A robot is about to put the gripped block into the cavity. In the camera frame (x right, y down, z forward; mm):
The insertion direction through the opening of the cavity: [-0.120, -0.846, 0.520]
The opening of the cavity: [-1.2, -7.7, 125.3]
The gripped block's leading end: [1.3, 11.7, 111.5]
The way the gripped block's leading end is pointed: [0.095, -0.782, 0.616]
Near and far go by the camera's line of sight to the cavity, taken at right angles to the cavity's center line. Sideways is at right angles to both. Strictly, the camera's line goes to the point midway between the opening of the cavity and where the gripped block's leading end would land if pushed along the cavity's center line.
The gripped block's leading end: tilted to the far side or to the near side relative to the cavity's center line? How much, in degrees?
Far side, 7.6 degrees
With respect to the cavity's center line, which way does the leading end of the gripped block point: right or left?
Right
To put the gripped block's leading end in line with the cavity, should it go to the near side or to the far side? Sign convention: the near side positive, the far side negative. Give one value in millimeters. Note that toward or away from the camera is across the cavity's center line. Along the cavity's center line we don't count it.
-2
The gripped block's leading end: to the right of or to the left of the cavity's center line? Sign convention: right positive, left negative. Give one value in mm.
0
